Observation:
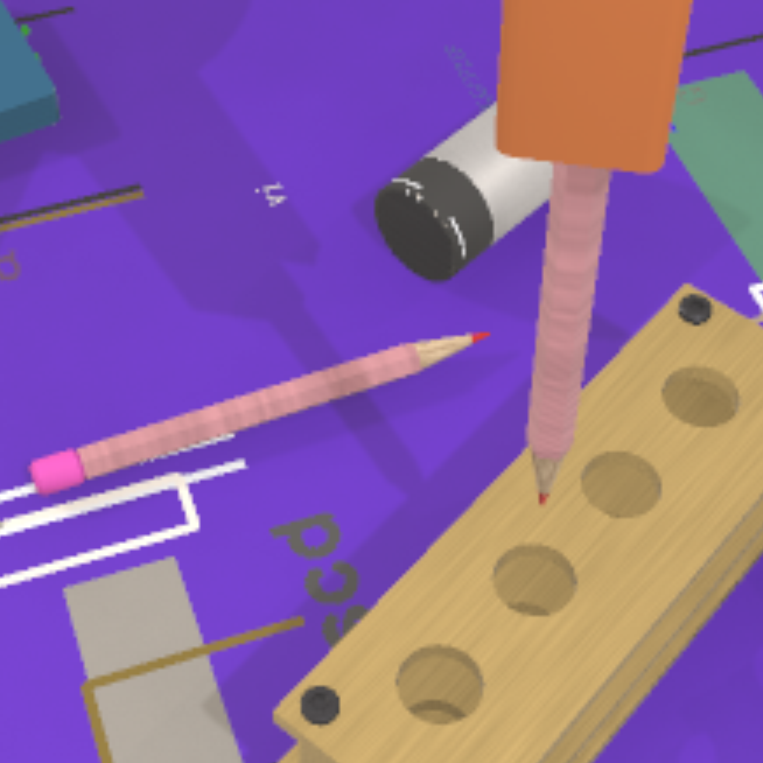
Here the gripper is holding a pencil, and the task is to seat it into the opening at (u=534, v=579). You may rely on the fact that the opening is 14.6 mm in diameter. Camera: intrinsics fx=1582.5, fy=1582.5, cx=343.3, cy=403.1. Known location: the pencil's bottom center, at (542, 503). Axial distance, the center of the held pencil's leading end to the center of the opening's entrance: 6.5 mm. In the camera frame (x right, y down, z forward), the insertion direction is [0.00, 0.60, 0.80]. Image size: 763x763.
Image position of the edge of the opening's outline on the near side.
(527, 615)
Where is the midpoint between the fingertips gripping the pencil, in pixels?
(586, 108)
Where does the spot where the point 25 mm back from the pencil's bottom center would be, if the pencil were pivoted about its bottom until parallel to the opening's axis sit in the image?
(557, 419)
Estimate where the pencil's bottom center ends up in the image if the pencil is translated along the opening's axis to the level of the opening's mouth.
(538, 523)
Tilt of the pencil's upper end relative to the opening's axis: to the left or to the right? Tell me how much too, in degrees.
2.0° left
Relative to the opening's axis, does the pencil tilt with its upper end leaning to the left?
Yes
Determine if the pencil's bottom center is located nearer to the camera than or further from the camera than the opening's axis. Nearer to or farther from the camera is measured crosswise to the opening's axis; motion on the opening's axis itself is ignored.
Further
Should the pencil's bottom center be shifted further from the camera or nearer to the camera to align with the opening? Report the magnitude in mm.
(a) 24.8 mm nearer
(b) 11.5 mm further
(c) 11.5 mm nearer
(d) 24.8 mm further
c
